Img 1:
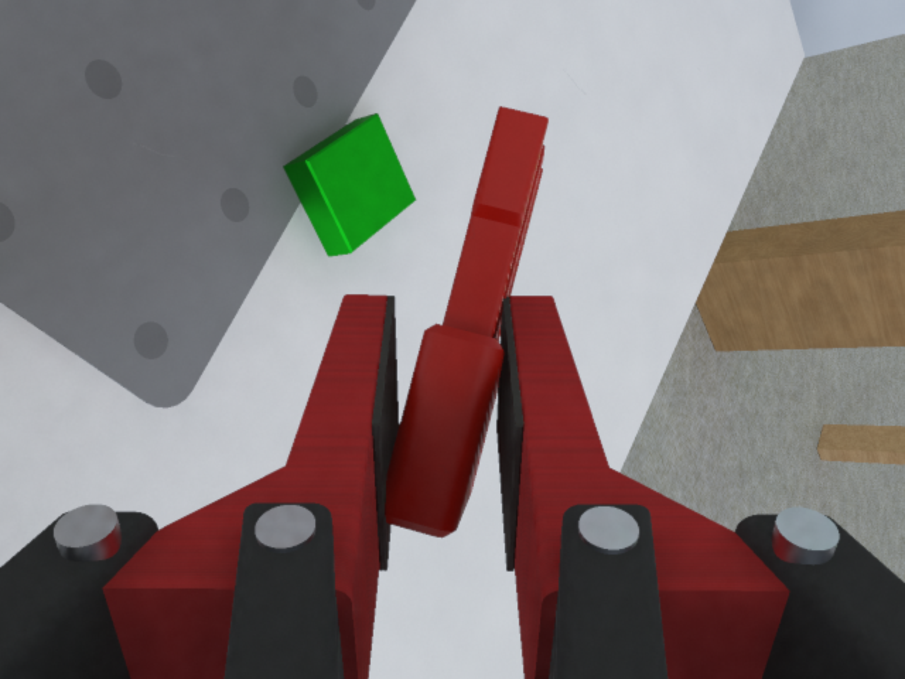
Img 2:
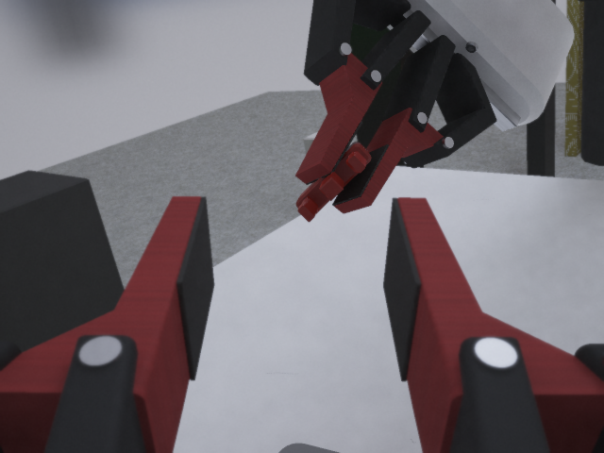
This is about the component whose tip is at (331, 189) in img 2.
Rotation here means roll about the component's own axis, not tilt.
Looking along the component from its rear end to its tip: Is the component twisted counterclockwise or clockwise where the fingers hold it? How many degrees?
5.0° counterclockwise
